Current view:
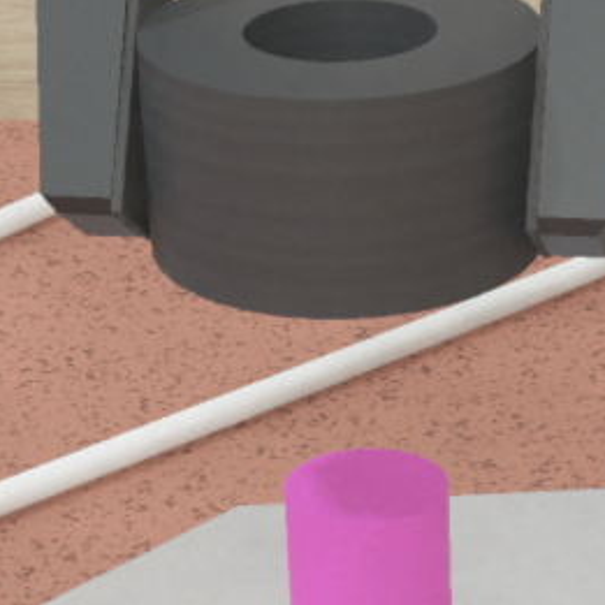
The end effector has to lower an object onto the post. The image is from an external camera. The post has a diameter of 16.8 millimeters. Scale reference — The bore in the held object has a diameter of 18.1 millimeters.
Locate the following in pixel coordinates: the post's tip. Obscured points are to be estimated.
[366, 485]
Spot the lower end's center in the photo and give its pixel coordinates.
[348, 241]
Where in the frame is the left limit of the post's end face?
[283, 488]
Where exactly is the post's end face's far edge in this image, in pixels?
[364, 448]
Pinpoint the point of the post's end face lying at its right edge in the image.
[448, 482]
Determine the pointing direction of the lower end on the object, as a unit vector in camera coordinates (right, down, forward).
[0.01, 0.88, 0.47]
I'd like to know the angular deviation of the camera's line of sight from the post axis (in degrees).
63
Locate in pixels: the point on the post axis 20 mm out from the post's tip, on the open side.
[359, 304]
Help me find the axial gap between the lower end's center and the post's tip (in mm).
29
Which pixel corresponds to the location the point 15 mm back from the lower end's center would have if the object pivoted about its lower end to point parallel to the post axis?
[342, 92]
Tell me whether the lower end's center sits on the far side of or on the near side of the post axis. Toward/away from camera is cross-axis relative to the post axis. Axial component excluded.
Near side
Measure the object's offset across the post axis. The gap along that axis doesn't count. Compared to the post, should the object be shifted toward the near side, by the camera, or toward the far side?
Toward the far side, 5 mm.
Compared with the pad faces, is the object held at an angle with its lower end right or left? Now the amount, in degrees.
0°
